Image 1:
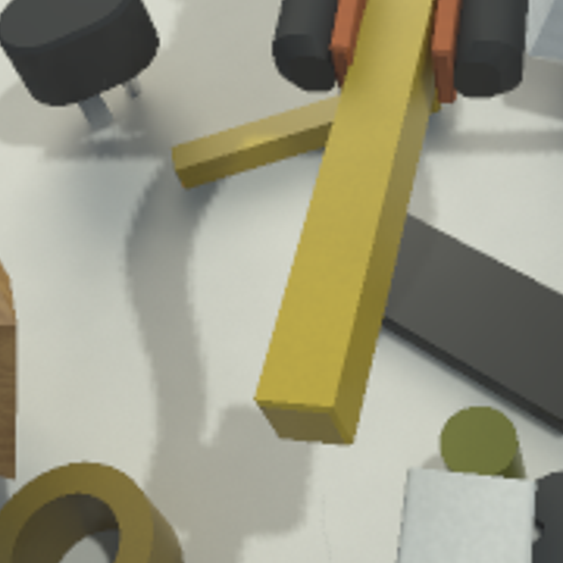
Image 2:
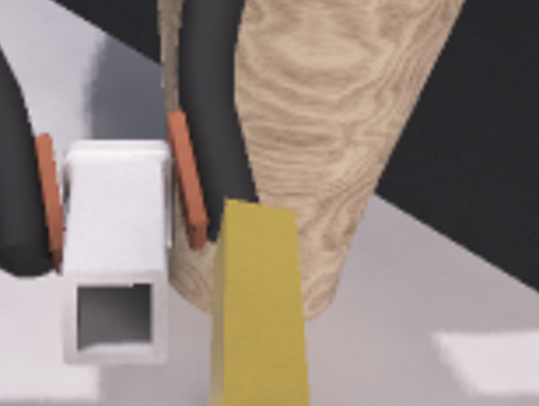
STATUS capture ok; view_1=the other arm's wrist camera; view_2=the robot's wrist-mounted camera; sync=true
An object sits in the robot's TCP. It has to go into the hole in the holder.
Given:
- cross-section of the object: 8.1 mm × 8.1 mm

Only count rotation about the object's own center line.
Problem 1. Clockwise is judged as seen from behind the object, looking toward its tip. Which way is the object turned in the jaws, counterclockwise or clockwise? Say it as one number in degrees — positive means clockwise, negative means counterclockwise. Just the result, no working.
+8
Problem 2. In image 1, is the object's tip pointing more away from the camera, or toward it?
toward
